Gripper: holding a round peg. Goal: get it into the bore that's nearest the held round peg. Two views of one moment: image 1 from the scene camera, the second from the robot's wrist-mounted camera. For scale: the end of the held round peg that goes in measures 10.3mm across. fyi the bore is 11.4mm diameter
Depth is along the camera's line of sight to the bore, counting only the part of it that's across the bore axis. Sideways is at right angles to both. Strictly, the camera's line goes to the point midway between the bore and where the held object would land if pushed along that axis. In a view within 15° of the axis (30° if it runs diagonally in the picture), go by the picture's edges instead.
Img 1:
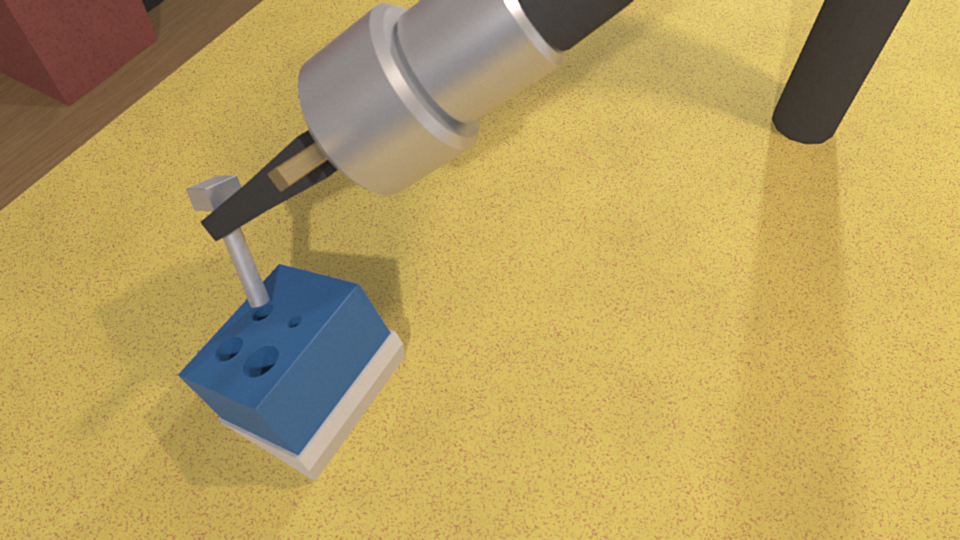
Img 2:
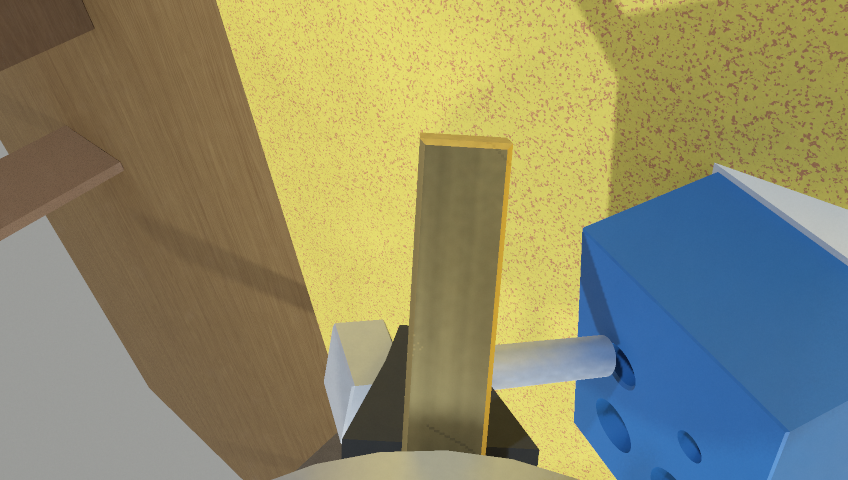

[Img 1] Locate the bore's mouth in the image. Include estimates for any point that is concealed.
(262, 311)
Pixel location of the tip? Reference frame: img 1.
(260, 302)
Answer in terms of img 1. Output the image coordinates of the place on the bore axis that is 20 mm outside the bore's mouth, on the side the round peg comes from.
(241, 286)
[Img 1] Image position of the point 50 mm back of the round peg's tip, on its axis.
(224, 215)
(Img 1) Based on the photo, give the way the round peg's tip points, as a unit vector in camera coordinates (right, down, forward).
[0.24, 0.89, 0.39]
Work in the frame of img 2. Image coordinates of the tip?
(603, 355)
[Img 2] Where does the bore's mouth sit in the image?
(619, 366)
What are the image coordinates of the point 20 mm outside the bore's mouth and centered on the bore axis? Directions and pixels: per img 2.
(550, 398)
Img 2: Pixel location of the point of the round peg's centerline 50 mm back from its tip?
(416, 375)
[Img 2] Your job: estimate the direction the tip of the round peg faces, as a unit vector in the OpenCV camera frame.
[0.93, -0.03, 0.36]
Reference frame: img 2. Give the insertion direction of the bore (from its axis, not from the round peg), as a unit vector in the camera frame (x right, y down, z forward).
[0.90, -0.36, 0.24]
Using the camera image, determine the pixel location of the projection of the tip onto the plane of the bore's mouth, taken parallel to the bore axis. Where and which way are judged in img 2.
(613, 351)
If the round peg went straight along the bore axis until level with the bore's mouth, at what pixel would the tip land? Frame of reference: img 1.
(263, 306)
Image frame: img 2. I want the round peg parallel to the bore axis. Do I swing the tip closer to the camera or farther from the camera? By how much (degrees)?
closer, 13 degrees
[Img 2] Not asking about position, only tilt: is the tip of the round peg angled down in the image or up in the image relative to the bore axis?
down
